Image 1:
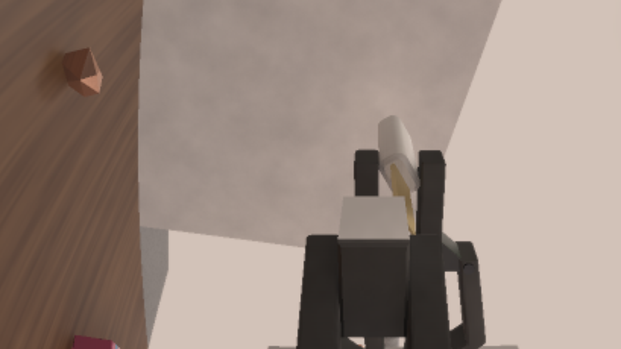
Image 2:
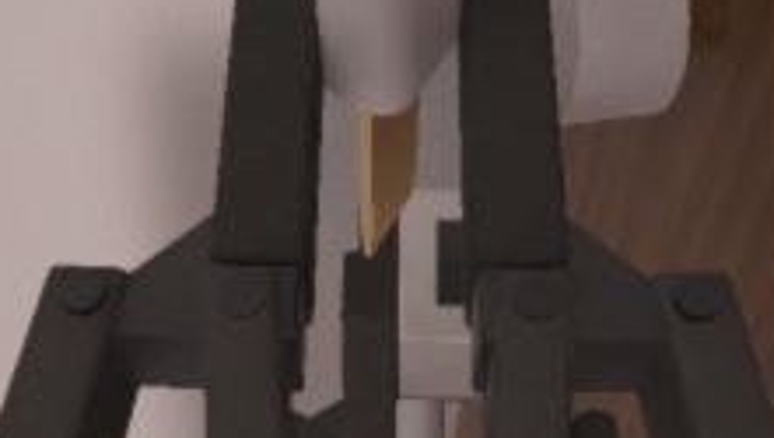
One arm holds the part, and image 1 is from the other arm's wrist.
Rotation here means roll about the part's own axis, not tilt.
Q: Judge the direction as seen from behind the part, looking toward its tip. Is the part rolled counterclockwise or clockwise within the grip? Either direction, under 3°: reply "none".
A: clockwise
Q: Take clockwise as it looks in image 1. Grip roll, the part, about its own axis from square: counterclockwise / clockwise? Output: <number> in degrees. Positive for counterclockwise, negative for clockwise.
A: 29
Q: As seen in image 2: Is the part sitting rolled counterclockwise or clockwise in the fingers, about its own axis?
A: clockwise
